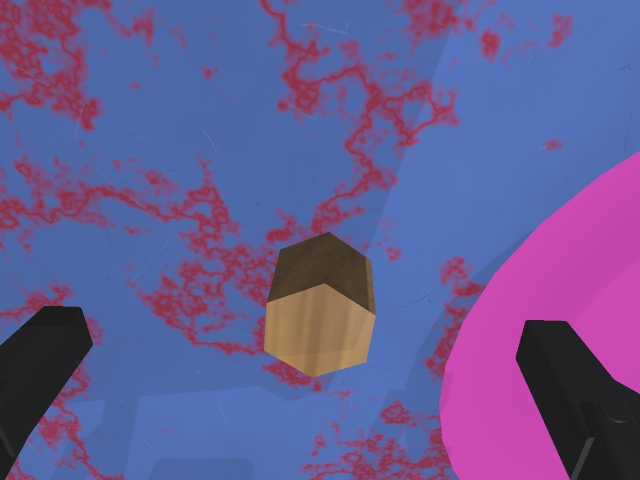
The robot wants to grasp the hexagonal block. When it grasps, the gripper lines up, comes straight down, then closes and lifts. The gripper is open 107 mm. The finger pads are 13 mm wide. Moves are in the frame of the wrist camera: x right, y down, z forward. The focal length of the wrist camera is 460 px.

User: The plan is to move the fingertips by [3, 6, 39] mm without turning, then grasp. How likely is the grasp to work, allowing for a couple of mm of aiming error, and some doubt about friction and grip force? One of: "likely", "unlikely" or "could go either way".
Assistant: likely

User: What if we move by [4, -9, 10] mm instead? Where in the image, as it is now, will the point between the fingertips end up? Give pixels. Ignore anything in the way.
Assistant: [315, 291]
